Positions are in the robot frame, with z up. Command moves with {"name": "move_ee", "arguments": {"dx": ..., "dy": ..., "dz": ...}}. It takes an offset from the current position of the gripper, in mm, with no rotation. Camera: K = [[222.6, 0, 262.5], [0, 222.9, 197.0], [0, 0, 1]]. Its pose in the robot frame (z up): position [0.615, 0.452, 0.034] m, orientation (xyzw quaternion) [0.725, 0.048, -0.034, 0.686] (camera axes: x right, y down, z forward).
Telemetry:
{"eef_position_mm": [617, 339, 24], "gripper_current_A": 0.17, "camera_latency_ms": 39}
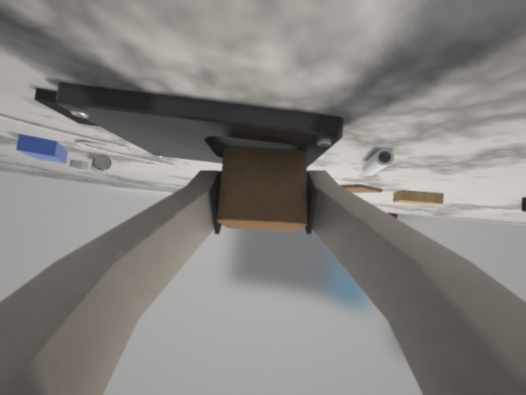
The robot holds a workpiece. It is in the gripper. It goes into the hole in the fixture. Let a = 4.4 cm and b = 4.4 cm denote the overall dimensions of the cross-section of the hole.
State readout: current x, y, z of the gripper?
[617, 339, 24]
